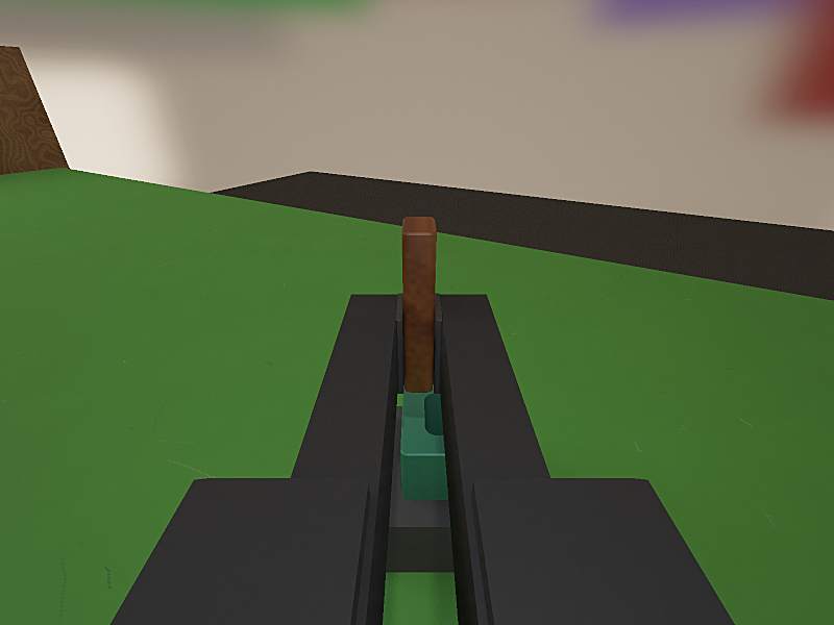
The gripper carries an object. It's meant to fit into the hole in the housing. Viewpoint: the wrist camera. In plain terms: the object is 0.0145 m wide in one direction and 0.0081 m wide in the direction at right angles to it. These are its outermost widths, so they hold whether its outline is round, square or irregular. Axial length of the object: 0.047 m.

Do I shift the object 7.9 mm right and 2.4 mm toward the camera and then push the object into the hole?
Yes. It's already straight, so go ahead.
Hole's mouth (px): (443, 413)
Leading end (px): (418, 377)
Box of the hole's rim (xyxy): [424, 393, 464, 435]
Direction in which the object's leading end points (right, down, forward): [0.00, 0.87, 0.49]
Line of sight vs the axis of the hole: 46.3 deg
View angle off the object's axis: 51.4 deg
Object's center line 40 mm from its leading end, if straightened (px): (418, 252)
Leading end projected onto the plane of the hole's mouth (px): (418, 407)
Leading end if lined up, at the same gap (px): (444, 383)
